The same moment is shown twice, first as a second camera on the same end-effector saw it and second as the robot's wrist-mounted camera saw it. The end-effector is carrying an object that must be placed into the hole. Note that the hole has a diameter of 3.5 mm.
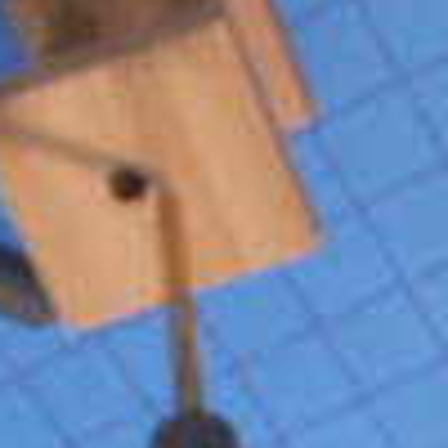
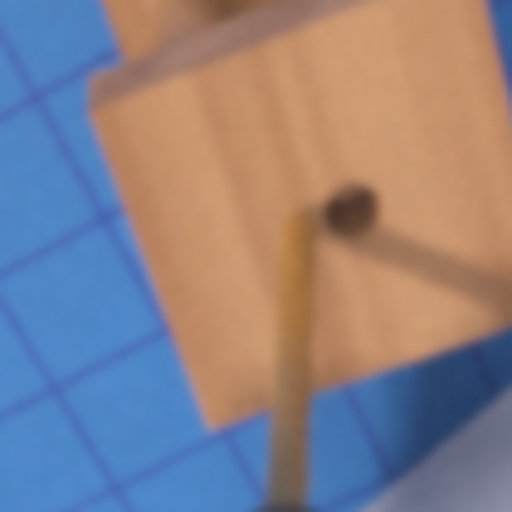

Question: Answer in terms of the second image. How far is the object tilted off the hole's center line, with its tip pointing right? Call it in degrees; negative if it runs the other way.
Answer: 5
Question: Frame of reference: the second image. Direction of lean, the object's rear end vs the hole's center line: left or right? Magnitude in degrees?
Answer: 5 degrees left
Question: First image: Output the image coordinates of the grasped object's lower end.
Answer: (166, 186)
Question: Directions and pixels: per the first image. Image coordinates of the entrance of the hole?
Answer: (127, 186)
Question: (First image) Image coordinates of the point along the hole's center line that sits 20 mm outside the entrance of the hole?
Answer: (110, 300)
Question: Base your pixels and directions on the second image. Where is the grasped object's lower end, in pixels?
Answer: (299, 212)
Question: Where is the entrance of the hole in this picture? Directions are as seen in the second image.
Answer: (352, 210)
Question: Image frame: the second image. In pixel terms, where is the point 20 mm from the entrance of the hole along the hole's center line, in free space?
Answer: (385, 360)
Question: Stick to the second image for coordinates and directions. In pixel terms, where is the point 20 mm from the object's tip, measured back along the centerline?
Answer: (292, 362)
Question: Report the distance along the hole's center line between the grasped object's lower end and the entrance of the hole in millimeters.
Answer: 0.2 mm
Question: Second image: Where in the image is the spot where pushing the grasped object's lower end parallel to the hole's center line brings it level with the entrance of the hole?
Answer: (298, 211)
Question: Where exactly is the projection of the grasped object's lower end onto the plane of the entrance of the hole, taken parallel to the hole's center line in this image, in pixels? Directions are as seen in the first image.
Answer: (166, 185)
